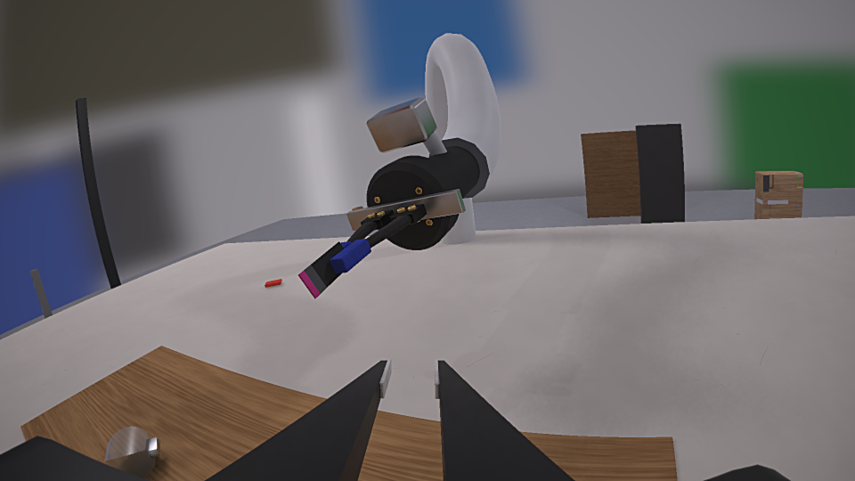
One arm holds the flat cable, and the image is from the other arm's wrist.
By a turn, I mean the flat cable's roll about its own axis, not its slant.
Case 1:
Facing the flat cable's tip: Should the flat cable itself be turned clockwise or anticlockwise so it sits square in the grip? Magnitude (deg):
16° clockwise
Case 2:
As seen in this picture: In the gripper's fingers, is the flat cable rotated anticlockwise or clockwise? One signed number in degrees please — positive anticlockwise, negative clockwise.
16
